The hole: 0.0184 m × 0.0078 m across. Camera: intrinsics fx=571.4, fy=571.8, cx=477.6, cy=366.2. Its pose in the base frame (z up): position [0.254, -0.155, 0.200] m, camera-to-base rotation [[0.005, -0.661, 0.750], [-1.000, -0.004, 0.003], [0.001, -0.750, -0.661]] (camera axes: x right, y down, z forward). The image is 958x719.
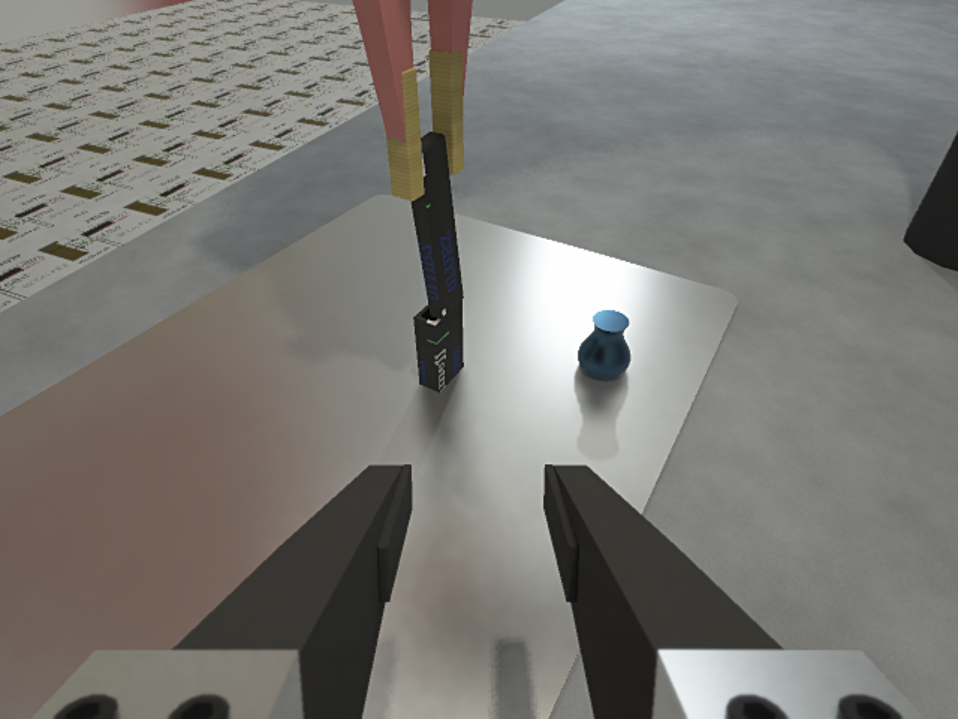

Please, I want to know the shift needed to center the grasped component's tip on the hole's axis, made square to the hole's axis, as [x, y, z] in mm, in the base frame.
[2.5, 4.5, 0.0]
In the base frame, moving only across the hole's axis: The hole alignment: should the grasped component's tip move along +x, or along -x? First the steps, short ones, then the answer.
Move right ≈ -4.3 mm, along [0.08, -1.00, 0.00]
Move to the far side ≈ 2.9 mm, along [1.00, 0.08, 0.00]
x: -4.3 × 0.08 + 2.9 × 1.0 = 2.6 mm
Answer: +x
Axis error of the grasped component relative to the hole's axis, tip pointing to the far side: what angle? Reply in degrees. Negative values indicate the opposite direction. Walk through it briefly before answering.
If it were straight, the grasped component would be seen about 55° from end-on
It's seen about 51° from end-on
Its top leans 55 - 51 = 4° to the near side, so its tip points to the far side
Answer: 4
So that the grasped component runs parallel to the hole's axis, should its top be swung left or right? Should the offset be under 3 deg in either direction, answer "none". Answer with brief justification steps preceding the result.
Tip at (447, 308)
50 mm back along its center line: (433, 212)
If it were straight, that would be at (443, 207)
The difference has a component of 9.7 px left
At about 2.47 px/mm, that's 9.7 / 2.47 = 3.9 mm
Its top leans asin(3.9 / 50) = 4° that way, so its tip points right
Answer: Right
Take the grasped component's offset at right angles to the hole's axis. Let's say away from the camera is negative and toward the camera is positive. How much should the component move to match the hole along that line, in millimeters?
-2.9 mm
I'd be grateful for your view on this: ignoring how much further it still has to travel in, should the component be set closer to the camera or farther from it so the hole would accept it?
farther
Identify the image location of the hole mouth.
(438, 308)
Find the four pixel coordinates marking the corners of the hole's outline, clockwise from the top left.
(420, 316), (442, 296), (455, 301), (434, 321)
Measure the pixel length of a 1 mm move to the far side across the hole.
1.2
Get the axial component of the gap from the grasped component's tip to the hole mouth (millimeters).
2.2
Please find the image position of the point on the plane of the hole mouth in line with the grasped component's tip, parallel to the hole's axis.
(447, 311)
